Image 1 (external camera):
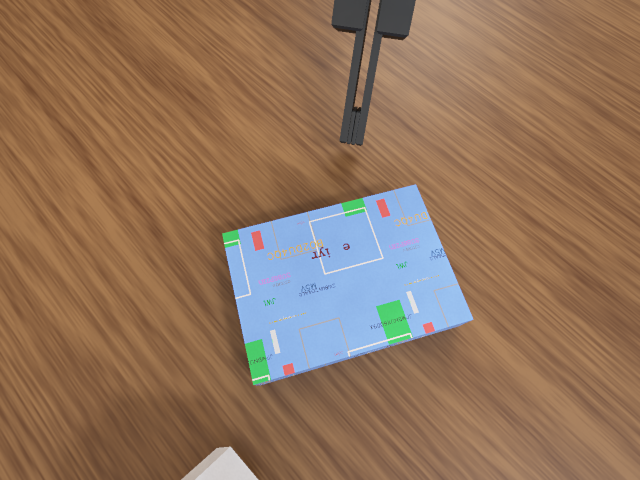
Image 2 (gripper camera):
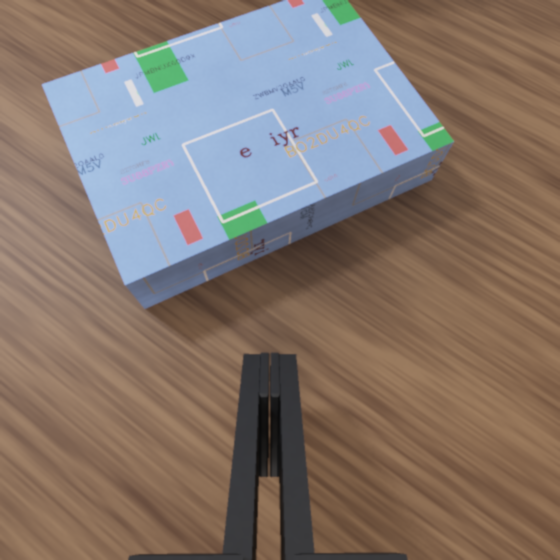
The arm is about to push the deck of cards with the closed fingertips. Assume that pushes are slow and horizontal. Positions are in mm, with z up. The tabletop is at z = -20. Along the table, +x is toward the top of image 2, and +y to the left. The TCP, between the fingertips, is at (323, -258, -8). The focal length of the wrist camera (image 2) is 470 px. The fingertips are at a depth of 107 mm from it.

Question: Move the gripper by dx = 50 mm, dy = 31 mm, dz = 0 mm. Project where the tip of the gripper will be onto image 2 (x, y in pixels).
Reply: (152, 198)

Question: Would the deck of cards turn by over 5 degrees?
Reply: Yes

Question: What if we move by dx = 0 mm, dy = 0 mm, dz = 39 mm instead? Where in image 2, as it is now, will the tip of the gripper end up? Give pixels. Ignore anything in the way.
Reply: (269, 356)

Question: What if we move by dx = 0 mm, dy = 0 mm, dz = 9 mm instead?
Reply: (269, 385)

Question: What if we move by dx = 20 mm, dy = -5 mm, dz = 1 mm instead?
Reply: (290, 305)
